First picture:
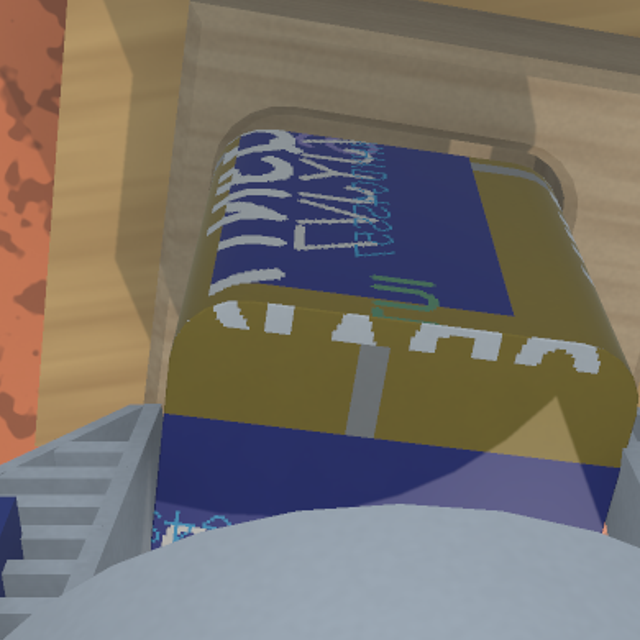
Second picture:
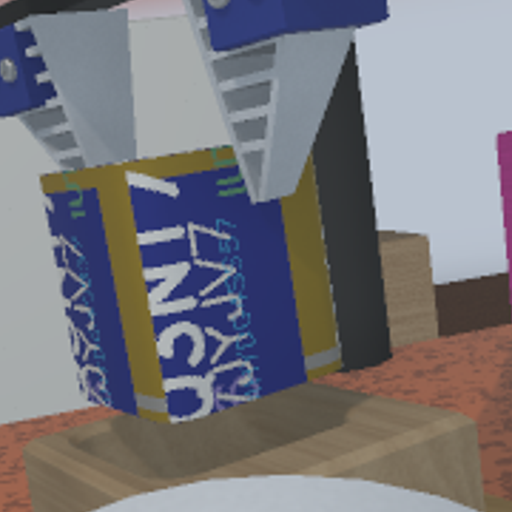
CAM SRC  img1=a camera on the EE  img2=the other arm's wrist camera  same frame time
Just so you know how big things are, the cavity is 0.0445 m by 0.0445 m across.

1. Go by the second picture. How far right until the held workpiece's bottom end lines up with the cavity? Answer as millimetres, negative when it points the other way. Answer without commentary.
-1

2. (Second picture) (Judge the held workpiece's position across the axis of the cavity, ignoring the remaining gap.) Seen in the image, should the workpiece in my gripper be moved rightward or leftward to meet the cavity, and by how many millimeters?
Leftward, 1 mm

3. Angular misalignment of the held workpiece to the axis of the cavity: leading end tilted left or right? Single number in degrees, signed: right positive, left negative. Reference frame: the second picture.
1

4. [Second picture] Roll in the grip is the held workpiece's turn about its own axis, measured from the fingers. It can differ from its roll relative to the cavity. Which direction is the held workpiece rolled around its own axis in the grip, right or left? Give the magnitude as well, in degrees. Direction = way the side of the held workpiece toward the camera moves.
Left, 9°

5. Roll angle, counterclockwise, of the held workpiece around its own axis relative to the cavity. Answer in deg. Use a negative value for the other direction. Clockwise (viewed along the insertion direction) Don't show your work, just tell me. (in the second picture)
1

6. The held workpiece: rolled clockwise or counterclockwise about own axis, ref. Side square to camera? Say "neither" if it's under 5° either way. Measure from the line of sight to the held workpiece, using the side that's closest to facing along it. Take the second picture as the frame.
Counterclockwise

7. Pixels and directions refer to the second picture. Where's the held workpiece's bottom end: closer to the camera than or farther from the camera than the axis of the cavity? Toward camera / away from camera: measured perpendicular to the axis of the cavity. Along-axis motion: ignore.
Farther

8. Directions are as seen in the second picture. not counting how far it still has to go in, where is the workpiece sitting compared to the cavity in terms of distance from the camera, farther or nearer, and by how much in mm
farther, 3 mm
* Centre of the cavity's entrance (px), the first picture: (377, 294)
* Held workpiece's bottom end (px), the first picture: (368, 302)
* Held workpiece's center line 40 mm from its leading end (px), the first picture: (378, 485)
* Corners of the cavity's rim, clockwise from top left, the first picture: (232, 108), (579, 163), (503, 456), (191, 415)
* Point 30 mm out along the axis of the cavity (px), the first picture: (388, 407)
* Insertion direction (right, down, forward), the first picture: [-0.03, -0.42, 0.91]
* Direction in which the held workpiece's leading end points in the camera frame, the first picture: [-0.02, -0.44, 0.90]
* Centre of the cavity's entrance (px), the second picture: (209, 426)
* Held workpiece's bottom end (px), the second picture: (209, 381)
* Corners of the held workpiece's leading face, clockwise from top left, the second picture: (71, 396), (237, 346), (356, 365), (172, 427)
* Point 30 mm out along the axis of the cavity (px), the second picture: (188, 278)
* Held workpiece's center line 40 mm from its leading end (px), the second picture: (176, 183)
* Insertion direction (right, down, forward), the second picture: [0.13, 0.98, 0.17]
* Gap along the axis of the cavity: 8 mm
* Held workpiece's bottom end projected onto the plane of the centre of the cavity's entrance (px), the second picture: (215, 421)
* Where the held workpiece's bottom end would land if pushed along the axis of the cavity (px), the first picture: (365, 275)
